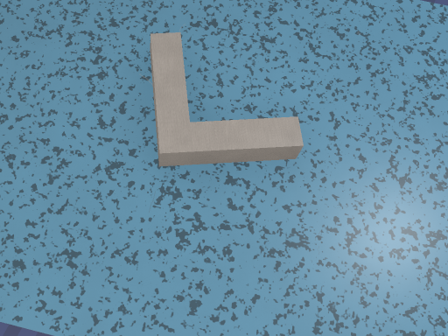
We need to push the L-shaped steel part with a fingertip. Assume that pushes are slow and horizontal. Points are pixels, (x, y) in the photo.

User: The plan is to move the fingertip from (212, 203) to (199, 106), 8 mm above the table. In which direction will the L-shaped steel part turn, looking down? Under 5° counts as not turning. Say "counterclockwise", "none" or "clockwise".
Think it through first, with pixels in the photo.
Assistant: In the photo, it goes mostly up.
The center of mass is at (201, 116).
The push's line passes through the center of mass.
Pushing up, through the center of mass, slides it with almost no turn.
Answer: none
